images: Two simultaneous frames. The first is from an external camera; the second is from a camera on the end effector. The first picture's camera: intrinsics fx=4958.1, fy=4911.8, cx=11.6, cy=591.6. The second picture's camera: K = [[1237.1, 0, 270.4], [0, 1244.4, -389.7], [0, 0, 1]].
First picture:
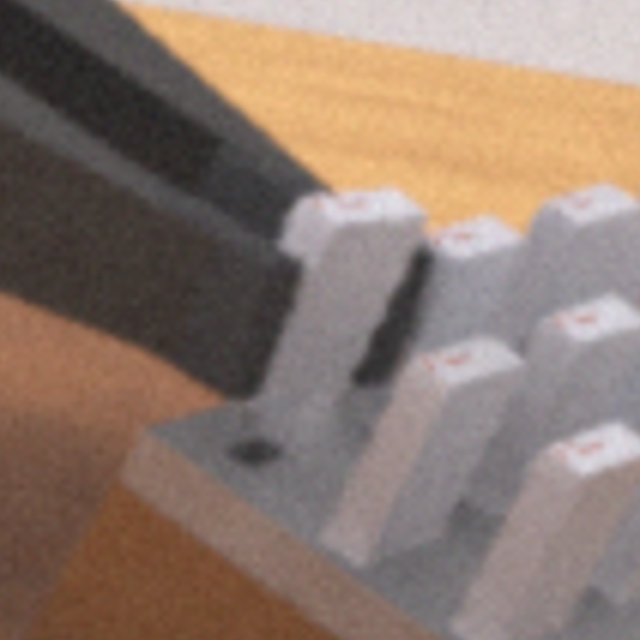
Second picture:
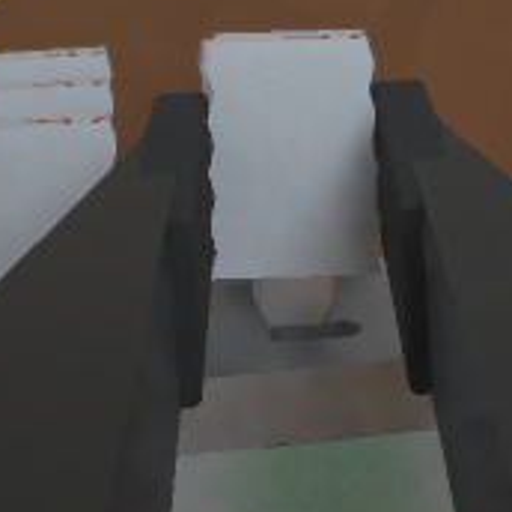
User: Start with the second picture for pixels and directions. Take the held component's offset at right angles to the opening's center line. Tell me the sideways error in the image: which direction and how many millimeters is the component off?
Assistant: Left, 2.0 mm
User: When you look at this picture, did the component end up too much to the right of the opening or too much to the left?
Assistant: left
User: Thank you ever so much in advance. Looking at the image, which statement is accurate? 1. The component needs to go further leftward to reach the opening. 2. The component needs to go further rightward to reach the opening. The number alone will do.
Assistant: 2
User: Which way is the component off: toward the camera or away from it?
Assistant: Toward the camera, 2.5 mm.
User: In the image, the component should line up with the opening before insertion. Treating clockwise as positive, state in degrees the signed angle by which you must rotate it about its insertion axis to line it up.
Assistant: -8.2°
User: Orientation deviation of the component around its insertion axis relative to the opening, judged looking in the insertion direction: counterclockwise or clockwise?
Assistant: clockwise
